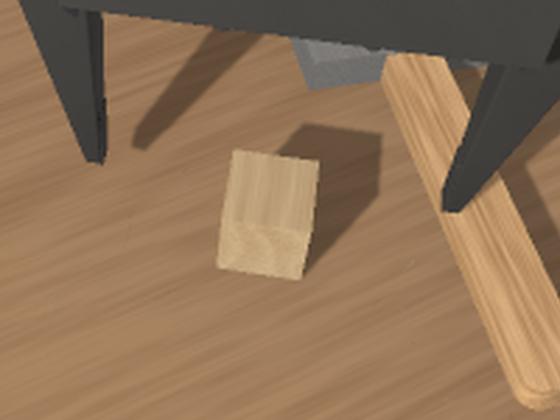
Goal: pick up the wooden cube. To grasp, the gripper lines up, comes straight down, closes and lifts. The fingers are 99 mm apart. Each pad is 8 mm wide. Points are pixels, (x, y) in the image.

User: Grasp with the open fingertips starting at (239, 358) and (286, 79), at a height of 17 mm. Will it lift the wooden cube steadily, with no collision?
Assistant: Yes
